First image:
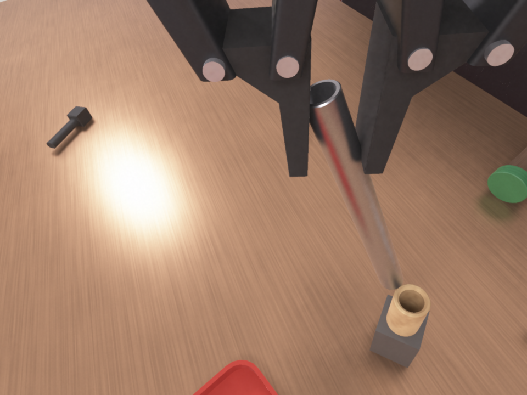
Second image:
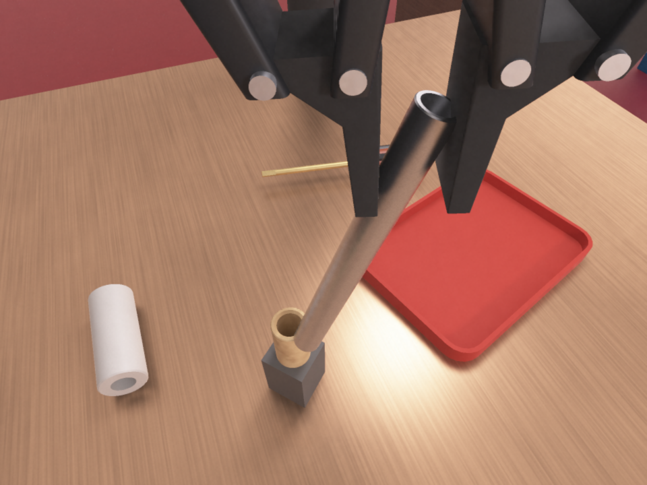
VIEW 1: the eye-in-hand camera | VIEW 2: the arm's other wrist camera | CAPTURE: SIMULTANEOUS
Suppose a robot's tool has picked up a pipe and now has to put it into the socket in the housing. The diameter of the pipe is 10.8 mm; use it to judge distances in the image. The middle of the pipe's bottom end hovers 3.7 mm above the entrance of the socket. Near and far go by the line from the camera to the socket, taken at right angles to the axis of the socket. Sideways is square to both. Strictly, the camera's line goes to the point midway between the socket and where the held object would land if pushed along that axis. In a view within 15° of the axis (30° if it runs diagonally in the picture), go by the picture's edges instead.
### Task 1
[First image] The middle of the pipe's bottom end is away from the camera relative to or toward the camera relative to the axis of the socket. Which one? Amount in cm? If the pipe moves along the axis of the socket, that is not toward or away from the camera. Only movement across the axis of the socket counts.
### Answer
0.40 cm away

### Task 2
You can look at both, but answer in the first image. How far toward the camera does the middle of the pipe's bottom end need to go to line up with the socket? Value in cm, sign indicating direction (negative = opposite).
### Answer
0.40

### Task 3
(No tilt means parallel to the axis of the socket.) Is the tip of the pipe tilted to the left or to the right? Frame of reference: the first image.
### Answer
The tip is tilted to the right.

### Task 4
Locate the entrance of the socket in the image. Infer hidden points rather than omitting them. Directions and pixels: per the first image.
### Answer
(412, 299)

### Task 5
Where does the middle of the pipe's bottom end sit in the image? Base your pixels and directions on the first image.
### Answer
(391, 278)

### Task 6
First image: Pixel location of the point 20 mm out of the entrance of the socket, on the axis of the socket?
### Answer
(420, 280)

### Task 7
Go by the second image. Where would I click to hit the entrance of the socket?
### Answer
(289, 323)

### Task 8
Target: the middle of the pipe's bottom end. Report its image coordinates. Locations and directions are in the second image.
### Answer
(306, 339)

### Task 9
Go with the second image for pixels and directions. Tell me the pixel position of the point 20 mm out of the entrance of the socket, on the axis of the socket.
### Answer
(285, 297)

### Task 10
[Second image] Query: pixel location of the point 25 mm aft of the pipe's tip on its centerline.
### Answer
(324, 308)

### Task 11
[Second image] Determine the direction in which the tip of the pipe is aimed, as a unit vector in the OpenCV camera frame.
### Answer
[-0.28, 0.61, 0.74]

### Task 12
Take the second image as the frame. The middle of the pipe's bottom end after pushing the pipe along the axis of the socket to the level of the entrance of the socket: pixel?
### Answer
(307, 343)

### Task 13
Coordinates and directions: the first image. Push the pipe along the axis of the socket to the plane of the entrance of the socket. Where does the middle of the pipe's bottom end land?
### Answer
(390, 282)

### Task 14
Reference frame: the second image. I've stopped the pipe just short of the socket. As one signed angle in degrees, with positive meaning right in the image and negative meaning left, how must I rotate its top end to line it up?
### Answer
-16°

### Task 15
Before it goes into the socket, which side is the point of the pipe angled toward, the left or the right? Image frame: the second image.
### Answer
It's angled toward the left.

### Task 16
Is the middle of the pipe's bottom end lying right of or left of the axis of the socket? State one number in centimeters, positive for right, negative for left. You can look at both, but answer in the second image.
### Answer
0.63
